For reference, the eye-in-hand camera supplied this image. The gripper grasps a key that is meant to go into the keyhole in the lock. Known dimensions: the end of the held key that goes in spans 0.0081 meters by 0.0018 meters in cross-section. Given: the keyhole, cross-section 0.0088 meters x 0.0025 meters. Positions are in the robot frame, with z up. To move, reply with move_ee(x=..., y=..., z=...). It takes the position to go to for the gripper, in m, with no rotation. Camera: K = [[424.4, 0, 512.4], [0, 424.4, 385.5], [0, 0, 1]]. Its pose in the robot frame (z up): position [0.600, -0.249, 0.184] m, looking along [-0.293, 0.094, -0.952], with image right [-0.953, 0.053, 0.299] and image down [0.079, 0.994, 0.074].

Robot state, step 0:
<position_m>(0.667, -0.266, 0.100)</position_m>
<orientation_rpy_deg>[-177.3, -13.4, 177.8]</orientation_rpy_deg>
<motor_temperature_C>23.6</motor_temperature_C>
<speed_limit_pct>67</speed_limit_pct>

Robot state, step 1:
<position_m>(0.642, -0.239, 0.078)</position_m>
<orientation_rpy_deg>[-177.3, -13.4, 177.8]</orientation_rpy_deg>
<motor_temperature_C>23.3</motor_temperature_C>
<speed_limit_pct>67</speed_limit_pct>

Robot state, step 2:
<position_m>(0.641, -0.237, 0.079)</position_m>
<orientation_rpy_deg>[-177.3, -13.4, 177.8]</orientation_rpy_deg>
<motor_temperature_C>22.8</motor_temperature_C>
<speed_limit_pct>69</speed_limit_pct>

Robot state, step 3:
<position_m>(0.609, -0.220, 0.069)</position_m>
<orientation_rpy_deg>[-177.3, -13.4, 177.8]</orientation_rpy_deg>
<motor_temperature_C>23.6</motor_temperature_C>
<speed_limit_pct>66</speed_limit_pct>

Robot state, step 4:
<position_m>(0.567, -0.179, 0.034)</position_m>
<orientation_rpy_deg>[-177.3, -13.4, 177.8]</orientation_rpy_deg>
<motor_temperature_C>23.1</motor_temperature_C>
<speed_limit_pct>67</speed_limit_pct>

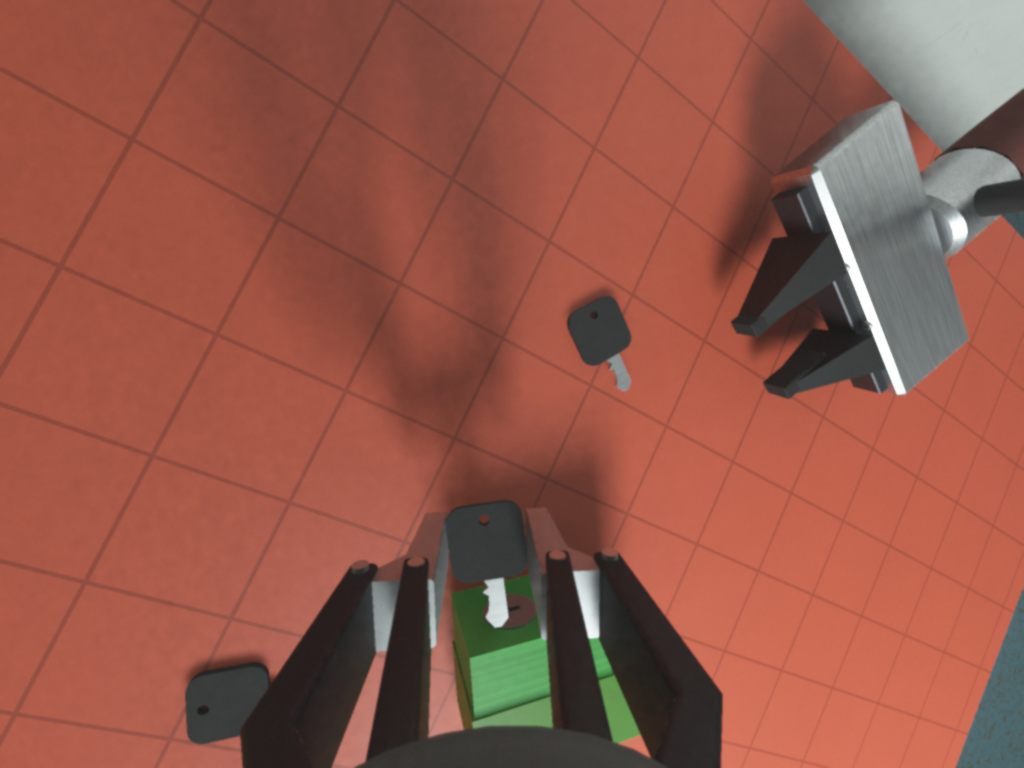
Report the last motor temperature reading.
23.1 C
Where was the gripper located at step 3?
(0.609, -0.220, 0.069)
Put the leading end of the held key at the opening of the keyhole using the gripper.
move_ee(x=0.558, y=-0.174, z=0.019)
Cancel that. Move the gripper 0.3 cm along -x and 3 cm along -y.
move_ee(x=0.564, y=-0.209, z=0.034)
